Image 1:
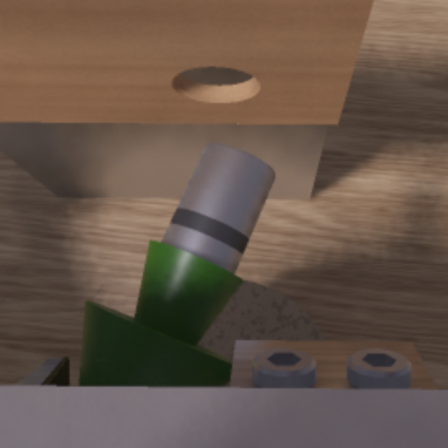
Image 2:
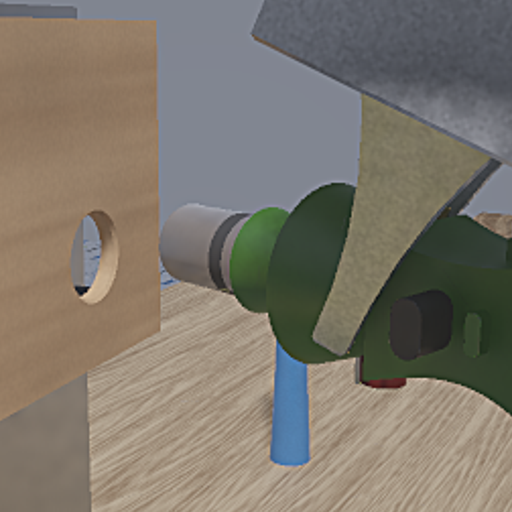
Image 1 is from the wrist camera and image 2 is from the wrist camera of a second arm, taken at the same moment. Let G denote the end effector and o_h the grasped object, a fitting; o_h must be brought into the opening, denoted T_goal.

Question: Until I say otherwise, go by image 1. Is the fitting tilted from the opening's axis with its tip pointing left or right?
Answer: Right

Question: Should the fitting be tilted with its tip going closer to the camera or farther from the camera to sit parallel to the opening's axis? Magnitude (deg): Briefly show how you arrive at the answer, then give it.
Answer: If it were straight, the fitting would be seen about 73° from end-on
It's seen about 76° from end-on
Its back end leans 76 - 73 = 3° farther from the camera, so its tip points closer to the camera
Answer: Farther, 3 degrees

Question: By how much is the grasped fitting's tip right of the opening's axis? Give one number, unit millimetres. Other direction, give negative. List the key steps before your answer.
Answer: Tip at (241, 160), opening at (216, 86)
Gap along the axis ≈ 13.4 mm
Pushed straight in, it lands at (243, 79)
Its miss has a component of 26.6 px right
Scale that way ≈ 6.23 px/mm
Offset = 26.6 / 6.23 = 4.3 mm
Answer: 4.3

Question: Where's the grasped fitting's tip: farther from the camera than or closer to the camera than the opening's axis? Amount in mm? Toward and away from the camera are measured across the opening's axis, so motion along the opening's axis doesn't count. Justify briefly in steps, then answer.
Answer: Image 1: tip at (241, 160), opening at (216, 86)
Image 2: tip at (186, 242), opening at (95, 256)
Let g be the gap along the axis, d the offset away from image 1's camera, and s the offset to the right in image 1
s ≈ 4.3 mm
In image 1 it looks 11.1 mm out along the axis: 0.92 g + 0.4 d - 0.01 s = 11.1
In image 2 it looks -3.6 mm across the axis (down is positive): 0.98 d - 0.17 s = -3.6
Solving: g = 13.4 mm, d = -2.9 mm
Answer: Closer, 2.9 mm
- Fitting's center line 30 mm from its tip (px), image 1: (158, 347)
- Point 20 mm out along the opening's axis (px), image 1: (212, 205)
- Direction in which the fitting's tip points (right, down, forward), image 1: [0.38, -0.89, 0.24]
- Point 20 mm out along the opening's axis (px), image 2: (214, 268)
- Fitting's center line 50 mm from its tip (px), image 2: (475, 307)
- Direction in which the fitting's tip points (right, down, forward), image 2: [-0.69, -0.17, 0.71]
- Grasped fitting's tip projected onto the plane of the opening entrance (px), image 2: (109, 235)
